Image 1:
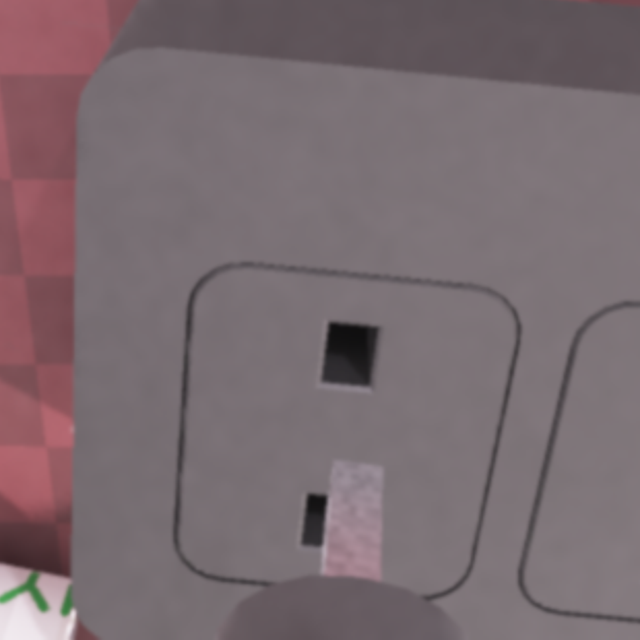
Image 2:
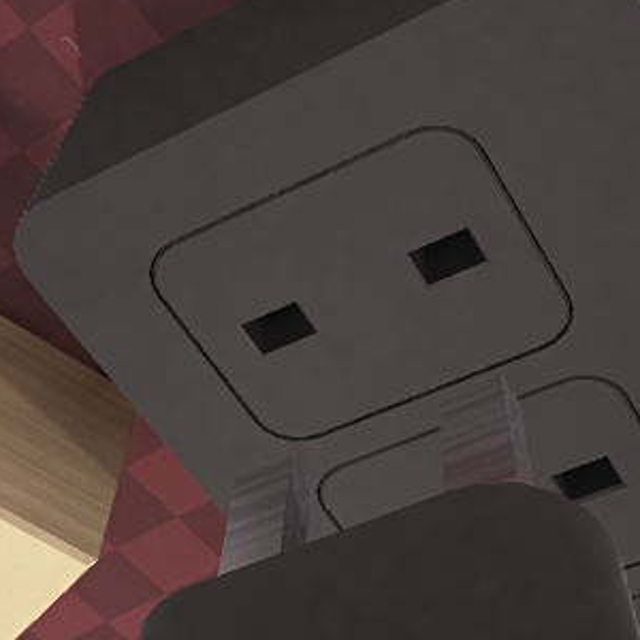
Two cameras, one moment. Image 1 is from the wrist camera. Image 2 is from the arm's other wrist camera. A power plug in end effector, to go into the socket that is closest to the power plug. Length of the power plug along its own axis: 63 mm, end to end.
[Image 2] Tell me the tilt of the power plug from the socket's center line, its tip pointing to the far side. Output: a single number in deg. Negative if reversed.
3
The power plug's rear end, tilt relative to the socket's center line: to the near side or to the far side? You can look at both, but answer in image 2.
Near side
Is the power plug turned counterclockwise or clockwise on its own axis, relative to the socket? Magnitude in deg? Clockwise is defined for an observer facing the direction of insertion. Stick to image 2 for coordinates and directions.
0°
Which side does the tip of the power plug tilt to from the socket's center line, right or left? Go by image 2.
Right
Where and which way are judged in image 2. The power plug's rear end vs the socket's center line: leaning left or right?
Left
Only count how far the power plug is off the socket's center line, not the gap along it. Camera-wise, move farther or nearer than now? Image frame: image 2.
Farther
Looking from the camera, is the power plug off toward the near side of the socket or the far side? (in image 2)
Near side
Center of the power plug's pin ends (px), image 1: (339, 588)
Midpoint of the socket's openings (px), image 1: (337, 444)
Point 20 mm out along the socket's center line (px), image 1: (338, 592)
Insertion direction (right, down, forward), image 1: [0.04, -0.40, 0.92]
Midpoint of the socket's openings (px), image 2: (361, 296)
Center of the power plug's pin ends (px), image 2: (374, 438)
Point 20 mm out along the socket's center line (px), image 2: (361, 436)
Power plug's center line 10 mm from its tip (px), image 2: (372, 528)
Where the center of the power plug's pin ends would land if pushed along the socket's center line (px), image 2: (372, 291)
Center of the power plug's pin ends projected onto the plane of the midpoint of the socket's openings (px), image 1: (338, 433)
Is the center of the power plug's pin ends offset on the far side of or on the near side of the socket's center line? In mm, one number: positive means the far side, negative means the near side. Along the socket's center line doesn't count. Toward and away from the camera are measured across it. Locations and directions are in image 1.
-1
